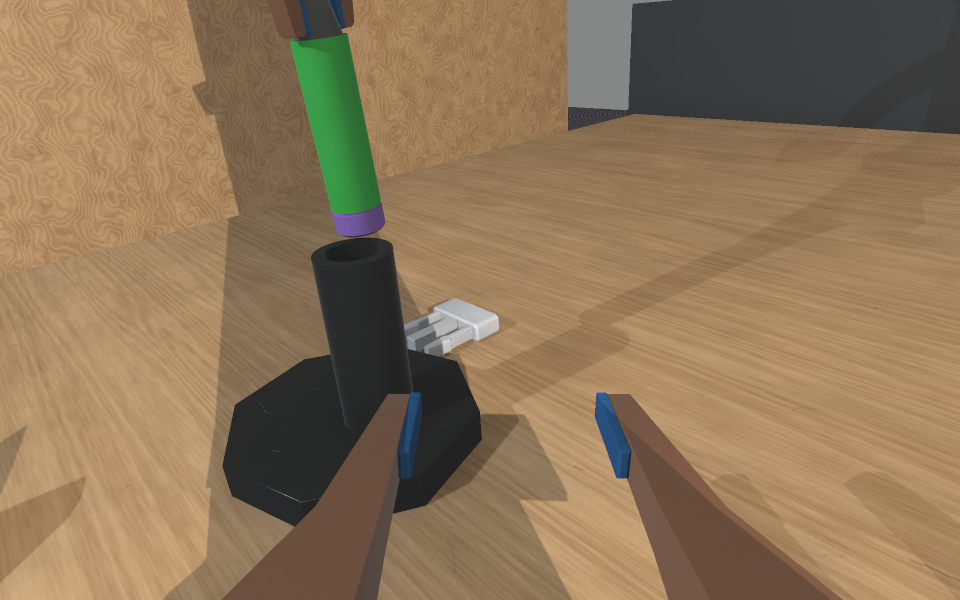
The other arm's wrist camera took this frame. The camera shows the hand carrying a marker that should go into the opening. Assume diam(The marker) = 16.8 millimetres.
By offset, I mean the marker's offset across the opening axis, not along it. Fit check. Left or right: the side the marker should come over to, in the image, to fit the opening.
Left
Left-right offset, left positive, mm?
-4.2 mm
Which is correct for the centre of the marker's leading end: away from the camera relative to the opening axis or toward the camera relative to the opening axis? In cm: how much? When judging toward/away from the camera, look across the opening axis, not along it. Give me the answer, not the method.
1.50 cm away
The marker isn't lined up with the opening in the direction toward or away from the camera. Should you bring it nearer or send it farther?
Nearer
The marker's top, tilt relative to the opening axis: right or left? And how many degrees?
3° left
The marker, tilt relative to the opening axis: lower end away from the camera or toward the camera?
Away
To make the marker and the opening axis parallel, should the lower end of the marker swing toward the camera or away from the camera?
Toward
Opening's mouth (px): (352, 251)
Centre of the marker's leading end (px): (361, 228)
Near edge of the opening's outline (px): (353, 260)
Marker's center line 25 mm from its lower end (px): (345, 156)
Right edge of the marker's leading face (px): (382, 224)
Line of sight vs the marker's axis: 70°
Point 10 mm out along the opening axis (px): (347, 221)
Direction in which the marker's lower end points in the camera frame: [0.11, 0.87, 0.49]
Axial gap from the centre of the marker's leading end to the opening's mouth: 0.24 cm
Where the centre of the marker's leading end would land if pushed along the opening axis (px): (362, 235)
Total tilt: 5°
